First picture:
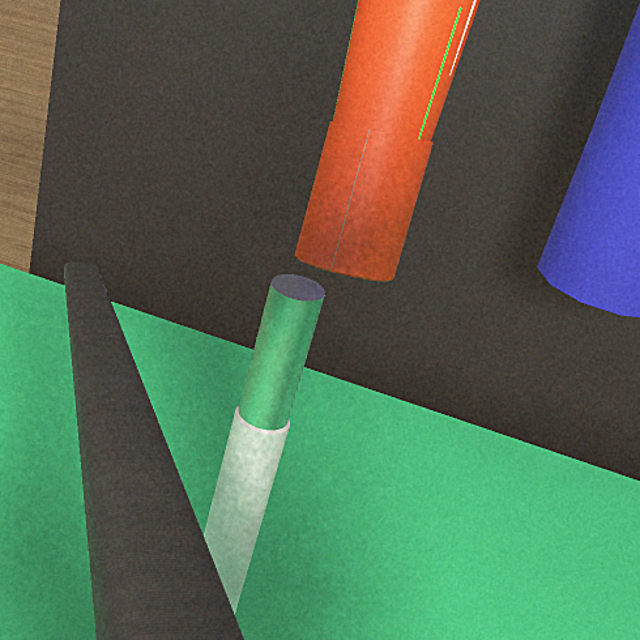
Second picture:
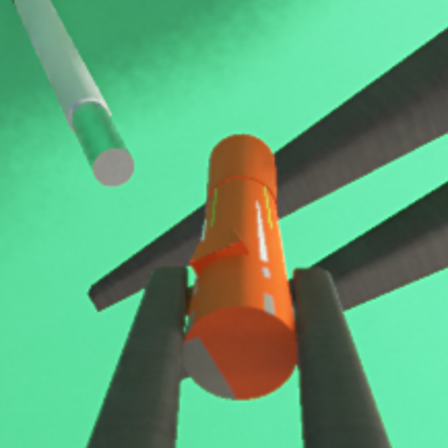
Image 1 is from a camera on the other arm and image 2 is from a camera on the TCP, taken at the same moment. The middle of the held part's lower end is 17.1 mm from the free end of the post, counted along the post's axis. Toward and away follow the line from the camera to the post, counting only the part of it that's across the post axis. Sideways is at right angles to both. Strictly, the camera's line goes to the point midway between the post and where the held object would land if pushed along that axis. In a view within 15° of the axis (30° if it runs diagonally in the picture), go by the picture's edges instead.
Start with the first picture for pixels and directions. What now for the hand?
Tilt the held part's tail end 18° toward the viewer, pivoting on its leading end. Move the held part 6 mm to the left and 24 mm away from the viewer. Then push it straight on.
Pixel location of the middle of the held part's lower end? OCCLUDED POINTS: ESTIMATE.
(343, 268)
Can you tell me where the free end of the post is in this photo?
(298, 287)
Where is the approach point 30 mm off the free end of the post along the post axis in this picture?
(342, 124)
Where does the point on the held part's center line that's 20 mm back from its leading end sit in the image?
(381, 130)
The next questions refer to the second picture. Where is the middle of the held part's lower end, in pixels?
(241, 163)
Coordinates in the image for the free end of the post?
(114, 168)
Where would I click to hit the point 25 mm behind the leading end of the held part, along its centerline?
(241, 221)
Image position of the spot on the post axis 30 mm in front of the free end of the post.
(145, 231)
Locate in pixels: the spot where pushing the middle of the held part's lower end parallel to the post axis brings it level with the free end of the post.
(218, 131)
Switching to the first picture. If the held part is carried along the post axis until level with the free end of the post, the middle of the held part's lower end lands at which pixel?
(314, 365)
